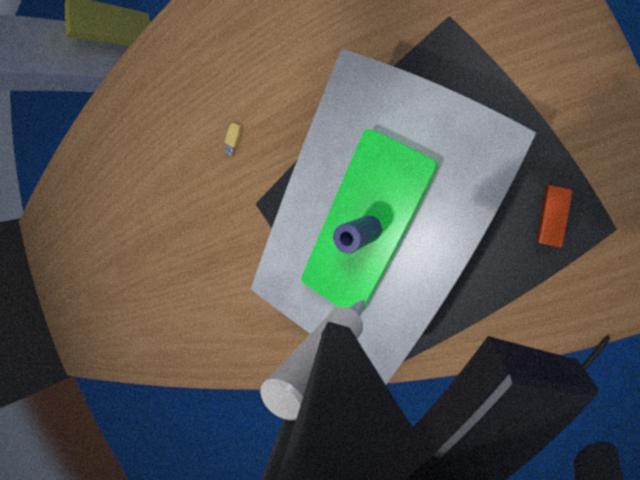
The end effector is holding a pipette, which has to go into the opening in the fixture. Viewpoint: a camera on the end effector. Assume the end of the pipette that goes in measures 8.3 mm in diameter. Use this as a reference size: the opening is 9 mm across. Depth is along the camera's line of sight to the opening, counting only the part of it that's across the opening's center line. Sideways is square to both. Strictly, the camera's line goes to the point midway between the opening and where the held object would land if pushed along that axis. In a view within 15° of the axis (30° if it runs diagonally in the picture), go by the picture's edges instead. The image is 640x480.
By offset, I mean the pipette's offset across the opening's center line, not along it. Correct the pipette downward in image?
No

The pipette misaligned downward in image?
Yes

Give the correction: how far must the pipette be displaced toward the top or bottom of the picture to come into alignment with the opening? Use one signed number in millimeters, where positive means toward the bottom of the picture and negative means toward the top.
-29.3 mm

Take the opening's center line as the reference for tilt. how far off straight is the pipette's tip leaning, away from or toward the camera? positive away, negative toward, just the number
+2°

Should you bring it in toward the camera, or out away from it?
Out away from it

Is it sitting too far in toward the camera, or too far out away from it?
Too far in toward the camera

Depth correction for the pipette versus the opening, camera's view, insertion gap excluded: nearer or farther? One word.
farther

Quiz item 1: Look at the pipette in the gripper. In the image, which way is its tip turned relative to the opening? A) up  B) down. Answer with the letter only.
A

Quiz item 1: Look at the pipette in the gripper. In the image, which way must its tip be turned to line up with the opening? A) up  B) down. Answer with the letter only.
B

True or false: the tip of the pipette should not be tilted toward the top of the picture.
True
